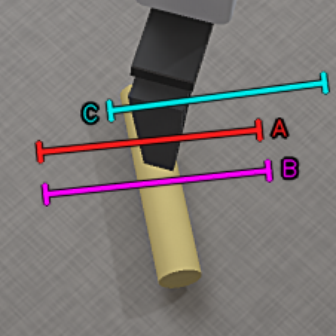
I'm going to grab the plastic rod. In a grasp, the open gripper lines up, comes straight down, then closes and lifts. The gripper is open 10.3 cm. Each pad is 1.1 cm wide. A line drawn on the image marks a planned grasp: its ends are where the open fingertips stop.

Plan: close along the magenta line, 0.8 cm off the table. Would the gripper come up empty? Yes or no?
No
